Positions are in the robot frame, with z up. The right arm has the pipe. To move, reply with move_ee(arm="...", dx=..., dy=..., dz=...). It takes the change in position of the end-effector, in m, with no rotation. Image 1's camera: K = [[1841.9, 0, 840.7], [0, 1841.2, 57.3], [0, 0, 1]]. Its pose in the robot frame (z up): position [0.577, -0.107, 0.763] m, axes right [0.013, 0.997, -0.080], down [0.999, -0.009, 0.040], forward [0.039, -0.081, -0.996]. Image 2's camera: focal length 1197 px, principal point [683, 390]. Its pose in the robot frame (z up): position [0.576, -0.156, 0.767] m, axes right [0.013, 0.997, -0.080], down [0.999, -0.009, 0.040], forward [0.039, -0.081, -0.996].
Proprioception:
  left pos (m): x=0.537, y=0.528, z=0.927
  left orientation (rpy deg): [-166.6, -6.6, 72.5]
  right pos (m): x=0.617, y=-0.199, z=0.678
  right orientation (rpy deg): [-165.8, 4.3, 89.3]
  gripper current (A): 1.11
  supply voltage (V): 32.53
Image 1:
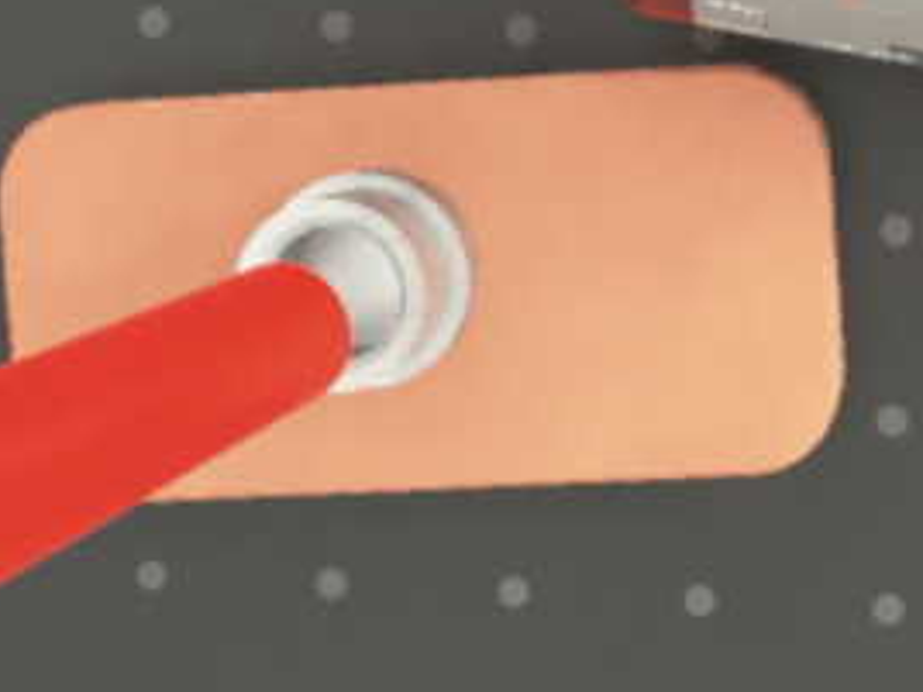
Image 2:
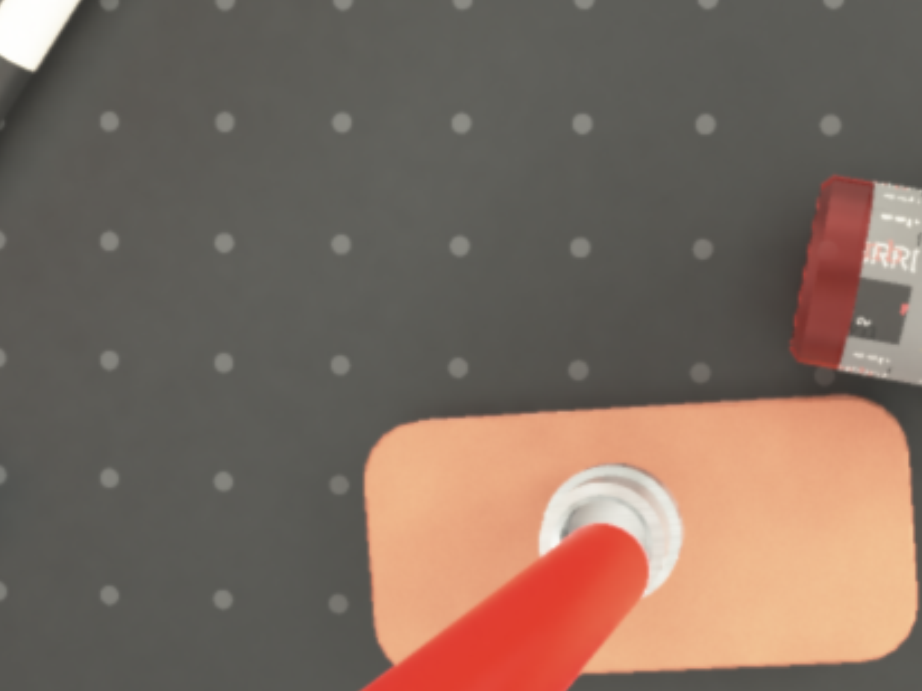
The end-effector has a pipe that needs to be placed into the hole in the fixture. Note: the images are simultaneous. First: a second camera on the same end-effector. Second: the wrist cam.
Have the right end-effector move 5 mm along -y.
move_ee(arm="right", dx=0.000, dy=-0.005, dz=0.000)
